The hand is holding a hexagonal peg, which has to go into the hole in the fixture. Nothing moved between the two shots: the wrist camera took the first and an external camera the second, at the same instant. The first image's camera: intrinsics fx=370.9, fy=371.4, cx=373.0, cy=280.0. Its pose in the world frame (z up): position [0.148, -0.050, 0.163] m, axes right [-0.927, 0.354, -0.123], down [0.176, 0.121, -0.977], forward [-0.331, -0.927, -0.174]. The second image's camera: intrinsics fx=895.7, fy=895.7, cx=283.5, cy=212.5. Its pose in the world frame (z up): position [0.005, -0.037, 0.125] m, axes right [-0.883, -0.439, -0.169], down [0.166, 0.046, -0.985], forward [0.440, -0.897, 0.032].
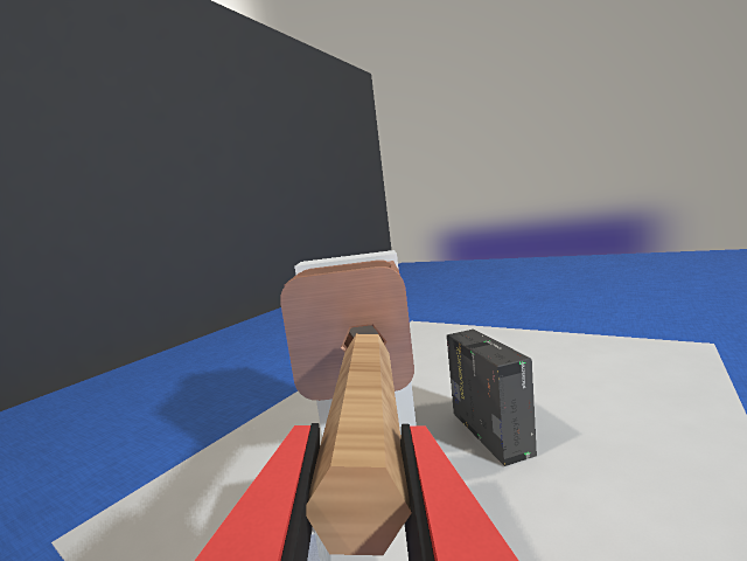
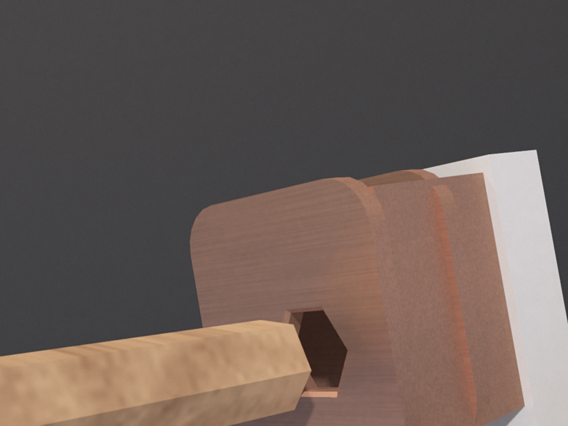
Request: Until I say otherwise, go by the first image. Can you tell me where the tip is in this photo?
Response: [367, 353]
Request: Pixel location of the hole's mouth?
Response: [363, 344]
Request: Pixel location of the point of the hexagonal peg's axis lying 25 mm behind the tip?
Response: [365, 370]
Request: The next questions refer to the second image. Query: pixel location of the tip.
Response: [277, 364]
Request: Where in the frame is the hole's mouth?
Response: [310, 352]
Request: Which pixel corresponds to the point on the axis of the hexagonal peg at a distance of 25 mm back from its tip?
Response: [185, 381]
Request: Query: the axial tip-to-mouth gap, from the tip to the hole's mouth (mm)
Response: 12
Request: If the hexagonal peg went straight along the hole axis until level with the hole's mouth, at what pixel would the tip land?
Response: [316, 352]
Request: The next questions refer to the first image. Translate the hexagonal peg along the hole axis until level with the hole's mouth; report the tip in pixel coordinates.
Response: [367, 344]
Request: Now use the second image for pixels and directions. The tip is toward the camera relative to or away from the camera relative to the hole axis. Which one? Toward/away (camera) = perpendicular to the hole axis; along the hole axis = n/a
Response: Toward
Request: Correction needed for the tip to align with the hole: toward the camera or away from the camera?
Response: Away
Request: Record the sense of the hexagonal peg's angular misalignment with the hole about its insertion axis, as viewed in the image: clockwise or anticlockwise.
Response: clockwise
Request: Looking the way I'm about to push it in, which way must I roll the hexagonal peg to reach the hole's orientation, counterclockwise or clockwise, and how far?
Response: Counterclockwise, 8°.
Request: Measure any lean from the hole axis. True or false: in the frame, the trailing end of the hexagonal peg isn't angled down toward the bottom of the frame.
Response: True
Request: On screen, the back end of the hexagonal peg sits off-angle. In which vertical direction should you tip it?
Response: Down
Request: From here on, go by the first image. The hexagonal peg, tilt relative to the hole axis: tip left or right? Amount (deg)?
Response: 1° right
